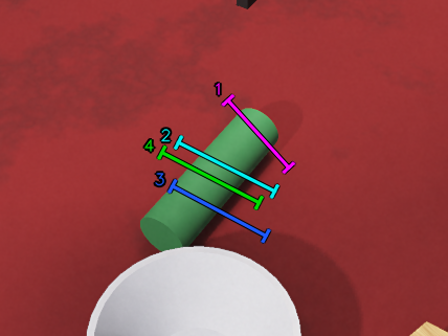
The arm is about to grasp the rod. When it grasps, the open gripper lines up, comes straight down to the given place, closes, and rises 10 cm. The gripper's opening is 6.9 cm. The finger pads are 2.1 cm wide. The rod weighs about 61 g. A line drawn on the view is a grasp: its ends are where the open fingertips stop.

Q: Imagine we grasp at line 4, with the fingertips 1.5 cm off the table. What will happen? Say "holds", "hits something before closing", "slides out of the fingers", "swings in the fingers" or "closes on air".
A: holds
